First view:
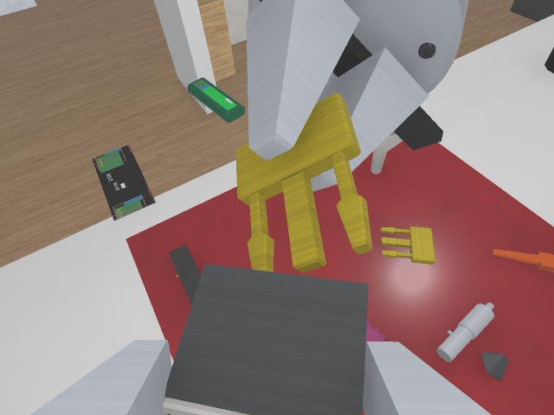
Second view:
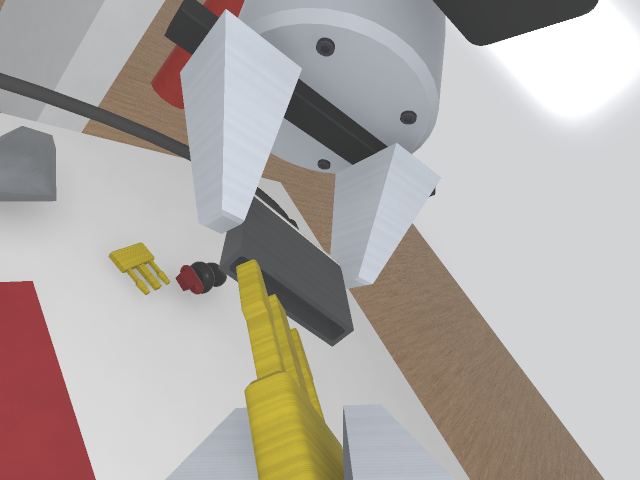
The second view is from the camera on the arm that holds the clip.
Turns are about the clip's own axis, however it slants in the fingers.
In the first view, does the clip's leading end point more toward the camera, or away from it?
toward
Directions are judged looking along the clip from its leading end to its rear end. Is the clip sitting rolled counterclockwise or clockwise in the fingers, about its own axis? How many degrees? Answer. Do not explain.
clockwise, 15°
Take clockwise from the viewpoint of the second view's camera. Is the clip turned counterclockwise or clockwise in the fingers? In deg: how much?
counterclockwise, 15°
